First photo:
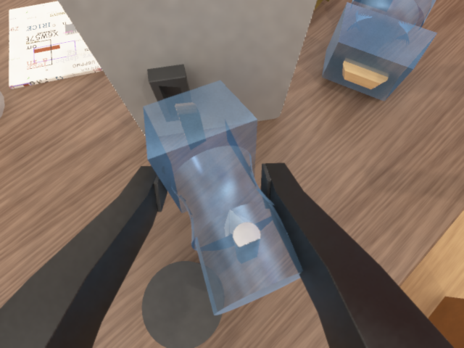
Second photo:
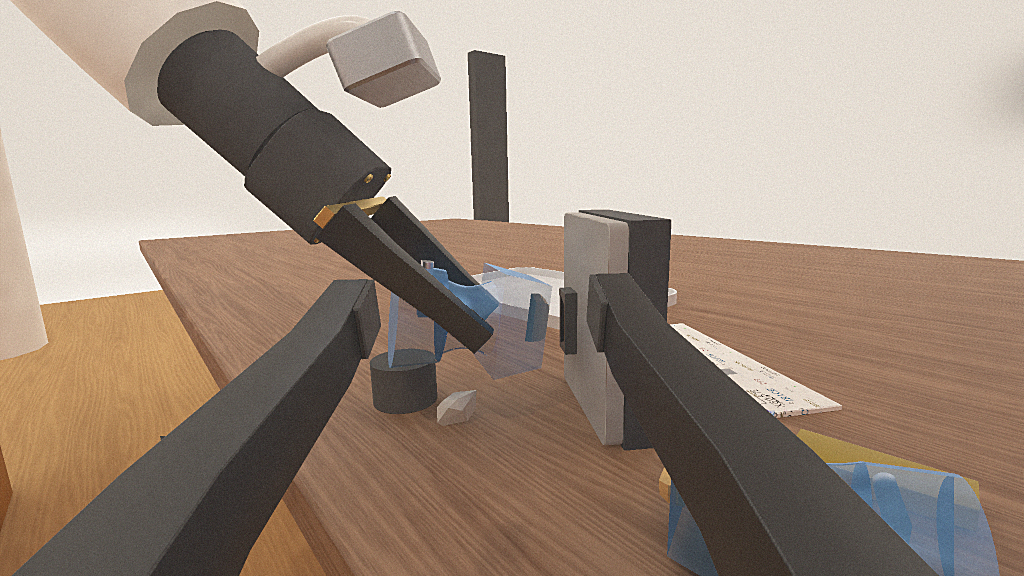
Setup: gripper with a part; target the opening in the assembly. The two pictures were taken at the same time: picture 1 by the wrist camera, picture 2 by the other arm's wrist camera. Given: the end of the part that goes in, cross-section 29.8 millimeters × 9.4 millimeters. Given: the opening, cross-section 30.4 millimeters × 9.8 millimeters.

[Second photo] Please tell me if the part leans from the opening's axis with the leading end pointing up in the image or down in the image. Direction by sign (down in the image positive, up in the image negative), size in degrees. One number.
4.6
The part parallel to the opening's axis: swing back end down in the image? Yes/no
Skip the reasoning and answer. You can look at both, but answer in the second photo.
Yes
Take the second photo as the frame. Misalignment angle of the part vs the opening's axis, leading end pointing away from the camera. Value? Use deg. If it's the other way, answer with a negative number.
14.4
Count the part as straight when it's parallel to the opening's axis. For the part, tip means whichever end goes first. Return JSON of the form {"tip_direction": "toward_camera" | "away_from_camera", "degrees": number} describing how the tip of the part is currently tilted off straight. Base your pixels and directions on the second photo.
{"tip_direction": "away_from_camera", "degrees": 14.4}
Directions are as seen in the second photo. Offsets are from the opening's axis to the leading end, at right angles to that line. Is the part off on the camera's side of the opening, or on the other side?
the camera's side
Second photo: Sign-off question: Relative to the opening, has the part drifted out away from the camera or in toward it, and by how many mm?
In toward the camera, 6.5 mm
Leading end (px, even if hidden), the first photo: (188, 117)
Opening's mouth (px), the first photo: (174, 102)
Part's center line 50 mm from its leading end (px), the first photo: (224, 203)
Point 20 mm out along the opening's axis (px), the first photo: (179, 136)
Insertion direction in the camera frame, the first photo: [-0.17, -0.93, 0.32]
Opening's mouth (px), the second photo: (562, 320)
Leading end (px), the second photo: (545, 320)
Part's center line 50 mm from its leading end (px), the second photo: (463, 317)
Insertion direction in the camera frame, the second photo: [0.99, -0.04, 0.11]
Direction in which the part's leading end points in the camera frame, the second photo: [0.94, 0.05, 0.35]
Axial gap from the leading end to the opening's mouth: 11.6 mm
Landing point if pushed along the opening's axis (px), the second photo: (564, 319)
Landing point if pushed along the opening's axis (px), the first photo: (185, 97)
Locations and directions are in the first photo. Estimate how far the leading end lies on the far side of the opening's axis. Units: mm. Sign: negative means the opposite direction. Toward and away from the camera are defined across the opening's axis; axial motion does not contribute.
-3.2
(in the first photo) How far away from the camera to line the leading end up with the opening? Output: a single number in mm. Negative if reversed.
3.2
